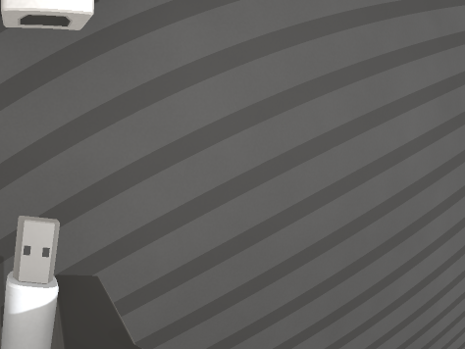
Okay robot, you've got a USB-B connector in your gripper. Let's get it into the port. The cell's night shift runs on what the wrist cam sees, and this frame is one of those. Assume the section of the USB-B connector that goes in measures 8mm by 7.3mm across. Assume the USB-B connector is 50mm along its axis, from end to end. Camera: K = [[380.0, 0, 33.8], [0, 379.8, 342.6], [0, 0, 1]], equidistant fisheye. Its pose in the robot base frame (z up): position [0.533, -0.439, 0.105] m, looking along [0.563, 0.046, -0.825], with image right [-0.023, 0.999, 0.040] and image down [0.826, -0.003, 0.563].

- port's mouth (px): (45, 20)
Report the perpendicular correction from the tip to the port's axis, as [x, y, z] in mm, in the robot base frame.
[0.0, 0.0, 0.1]
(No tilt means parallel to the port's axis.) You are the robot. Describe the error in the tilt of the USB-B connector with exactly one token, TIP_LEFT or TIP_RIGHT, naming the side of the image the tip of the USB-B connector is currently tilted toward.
TIP_RIGHT
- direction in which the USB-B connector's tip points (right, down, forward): [0.11, -0.90, -0.42]
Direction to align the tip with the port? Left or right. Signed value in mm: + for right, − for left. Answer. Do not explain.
0.1
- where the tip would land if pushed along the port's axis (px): (44, 20)
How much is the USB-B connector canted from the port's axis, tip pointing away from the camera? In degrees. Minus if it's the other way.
9
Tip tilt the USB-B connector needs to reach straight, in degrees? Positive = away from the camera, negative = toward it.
-9°
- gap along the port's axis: 38.2 mm
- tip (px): (39, 219)
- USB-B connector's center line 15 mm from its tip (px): (31, 292)
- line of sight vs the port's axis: 76°
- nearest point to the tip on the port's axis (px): (39, 219)
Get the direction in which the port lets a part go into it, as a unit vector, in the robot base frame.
[-1.00, 0.00, 0.00]
